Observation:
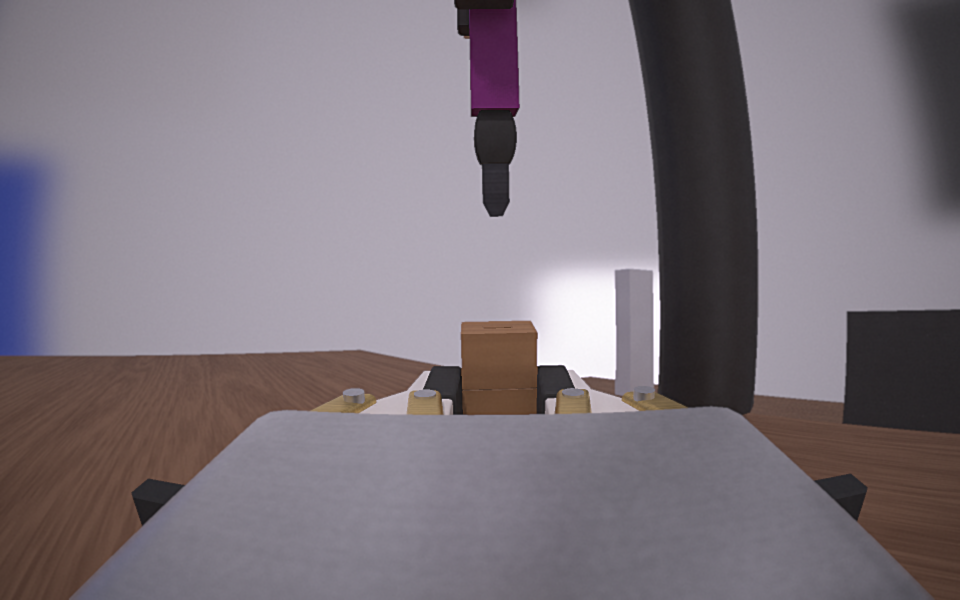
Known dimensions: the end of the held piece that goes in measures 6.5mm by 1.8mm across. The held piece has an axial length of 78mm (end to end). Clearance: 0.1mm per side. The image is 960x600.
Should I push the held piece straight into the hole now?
Yes. It's lined up and straight, so slide it straight in.
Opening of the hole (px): (497, 326)
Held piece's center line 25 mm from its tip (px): (494, 114)
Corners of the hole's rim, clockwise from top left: (484, 326), (510, 325), (511, 327), (484, 328)
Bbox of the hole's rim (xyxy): [484, 325, 511, 328]
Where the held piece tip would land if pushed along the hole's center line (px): (497, 326)
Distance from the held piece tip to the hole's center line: 0 mm
